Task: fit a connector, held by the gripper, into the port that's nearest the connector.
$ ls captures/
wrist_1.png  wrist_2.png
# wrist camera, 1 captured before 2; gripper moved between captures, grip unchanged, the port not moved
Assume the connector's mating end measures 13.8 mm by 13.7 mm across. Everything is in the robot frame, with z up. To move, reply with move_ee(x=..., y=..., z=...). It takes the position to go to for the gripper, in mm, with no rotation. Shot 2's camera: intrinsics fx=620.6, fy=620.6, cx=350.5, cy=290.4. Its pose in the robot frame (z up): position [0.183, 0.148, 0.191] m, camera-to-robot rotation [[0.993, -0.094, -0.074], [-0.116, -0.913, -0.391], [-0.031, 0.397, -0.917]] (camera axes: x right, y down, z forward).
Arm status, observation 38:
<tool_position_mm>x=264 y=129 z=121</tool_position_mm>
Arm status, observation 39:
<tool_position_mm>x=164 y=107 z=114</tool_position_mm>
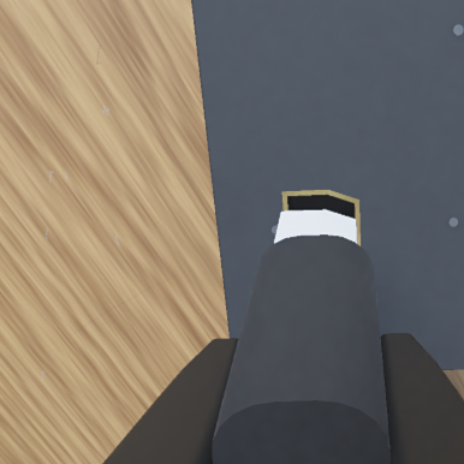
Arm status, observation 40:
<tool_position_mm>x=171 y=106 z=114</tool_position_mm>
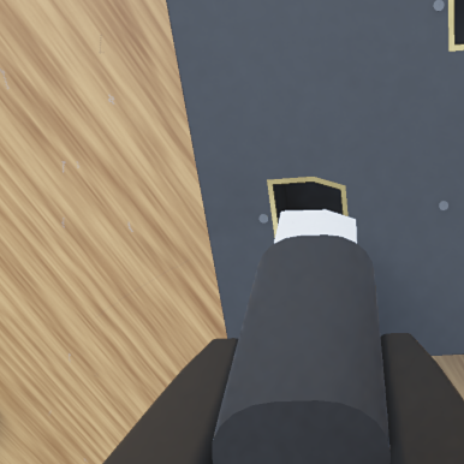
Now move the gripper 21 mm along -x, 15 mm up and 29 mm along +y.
move_ee(x=150, y=135, z=129)
